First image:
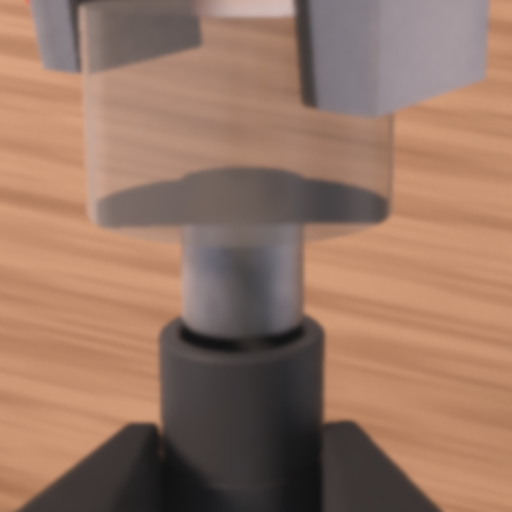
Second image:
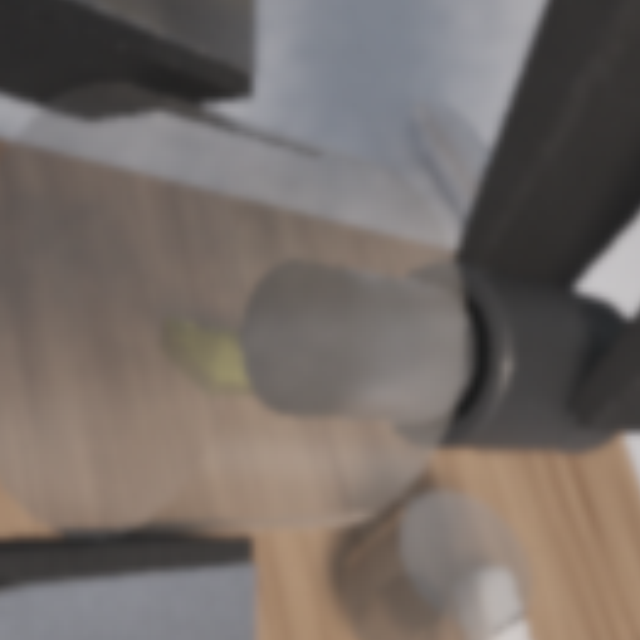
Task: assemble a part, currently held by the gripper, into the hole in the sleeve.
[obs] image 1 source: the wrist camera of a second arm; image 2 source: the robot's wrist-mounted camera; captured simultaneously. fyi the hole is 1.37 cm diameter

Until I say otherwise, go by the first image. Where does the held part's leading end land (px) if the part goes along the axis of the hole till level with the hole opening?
[243, 329]
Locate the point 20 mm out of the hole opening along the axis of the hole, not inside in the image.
[240, 149]
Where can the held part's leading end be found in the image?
[243, 318]
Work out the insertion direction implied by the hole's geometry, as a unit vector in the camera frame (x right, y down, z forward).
[-0.01, 0.98, 0.20]
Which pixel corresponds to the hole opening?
[242, 329]
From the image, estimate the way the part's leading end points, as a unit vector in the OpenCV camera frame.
[-0.01, 0.98, 0.20]
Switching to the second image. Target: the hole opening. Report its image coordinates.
[434, 355]
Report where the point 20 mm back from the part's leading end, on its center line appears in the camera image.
[249, 332]
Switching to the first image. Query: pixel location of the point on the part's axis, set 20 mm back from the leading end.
[241, 137]
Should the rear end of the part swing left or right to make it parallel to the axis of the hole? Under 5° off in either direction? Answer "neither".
neither
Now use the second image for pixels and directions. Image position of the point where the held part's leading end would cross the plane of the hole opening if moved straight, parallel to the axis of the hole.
[432, 355]
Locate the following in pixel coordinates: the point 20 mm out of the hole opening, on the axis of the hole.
[264, 333]
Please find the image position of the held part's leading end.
[423, 354]
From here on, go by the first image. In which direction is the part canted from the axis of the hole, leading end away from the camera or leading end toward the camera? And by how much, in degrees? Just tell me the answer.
0°
